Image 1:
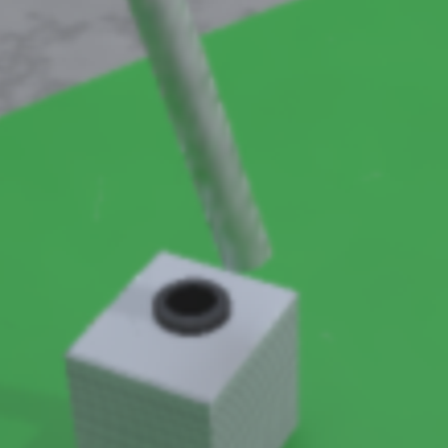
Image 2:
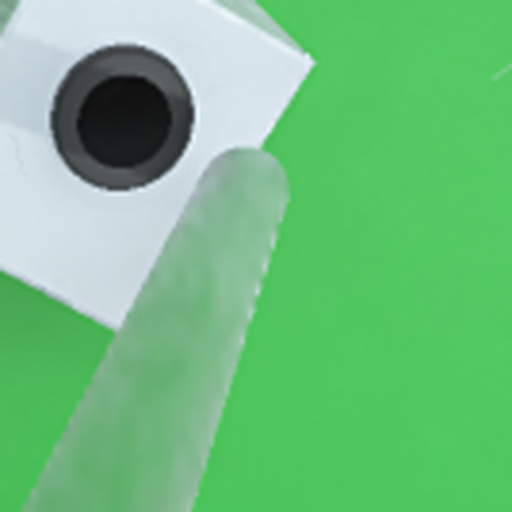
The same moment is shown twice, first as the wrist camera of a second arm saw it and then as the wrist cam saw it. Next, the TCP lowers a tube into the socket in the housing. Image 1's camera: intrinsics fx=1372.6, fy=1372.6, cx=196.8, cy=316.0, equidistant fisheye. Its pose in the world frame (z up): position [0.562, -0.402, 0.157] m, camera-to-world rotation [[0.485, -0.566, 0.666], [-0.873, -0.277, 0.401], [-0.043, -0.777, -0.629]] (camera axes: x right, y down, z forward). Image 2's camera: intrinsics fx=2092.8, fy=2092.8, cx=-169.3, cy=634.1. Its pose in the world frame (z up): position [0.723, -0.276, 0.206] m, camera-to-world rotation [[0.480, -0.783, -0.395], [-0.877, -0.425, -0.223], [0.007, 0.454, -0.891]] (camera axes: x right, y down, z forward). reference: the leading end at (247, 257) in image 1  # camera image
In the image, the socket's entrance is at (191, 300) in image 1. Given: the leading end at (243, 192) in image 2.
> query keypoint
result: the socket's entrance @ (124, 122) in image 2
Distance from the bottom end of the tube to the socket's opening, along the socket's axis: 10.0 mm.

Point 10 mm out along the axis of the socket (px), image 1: (188, 246)
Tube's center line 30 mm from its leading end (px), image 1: (182, 74)
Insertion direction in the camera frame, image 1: [0.04, 0.78, 0.63]
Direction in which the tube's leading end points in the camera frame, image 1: [0.30, 0.78, 0.54]
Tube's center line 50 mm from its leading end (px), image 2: (176, 351)
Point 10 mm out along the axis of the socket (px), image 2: (140, 151)
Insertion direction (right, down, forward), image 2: [-0.01, -0.45, 0.89]
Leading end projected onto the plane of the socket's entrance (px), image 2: (221, 160)
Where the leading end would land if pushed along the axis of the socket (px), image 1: (248, 312)
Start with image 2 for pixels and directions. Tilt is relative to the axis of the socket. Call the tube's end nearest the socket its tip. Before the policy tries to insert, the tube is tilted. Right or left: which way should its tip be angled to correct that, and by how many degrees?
Left, 15 degrees
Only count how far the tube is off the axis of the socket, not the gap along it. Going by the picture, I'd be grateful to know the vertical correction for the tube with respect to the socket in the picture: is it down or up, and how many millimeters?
Up, 3.3 mm
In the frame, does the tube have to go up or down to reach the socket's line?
It has to go up in the frame.
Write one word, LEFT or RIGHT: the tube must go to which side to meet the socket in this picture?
LEFT
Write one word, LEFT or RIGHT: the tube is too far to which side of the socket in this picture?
RIGHT
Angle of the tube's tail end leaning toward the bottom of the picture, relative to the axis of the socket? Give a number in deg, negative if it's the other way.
-4
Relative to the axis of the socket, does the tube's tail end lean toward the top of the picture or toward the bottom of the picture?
Up
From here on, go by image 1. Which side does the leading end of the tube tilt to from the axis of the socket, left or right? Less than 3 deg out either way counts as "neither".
Right
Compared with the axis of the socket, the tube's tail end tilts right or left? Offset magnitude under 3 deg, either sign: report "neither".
Left
